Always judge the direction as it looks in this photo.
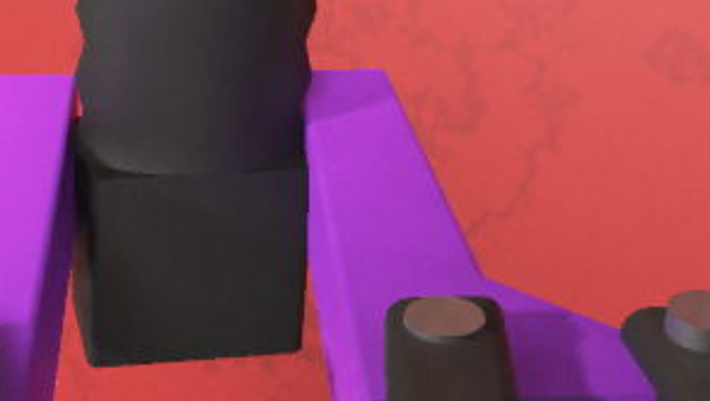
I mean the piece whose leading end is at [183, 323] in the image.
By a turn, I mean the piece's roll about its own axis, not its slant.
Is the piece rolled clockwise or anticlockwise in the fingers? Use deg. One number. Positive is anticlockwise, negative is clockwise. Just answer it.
10
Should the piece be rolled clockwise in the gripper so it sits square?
Yes
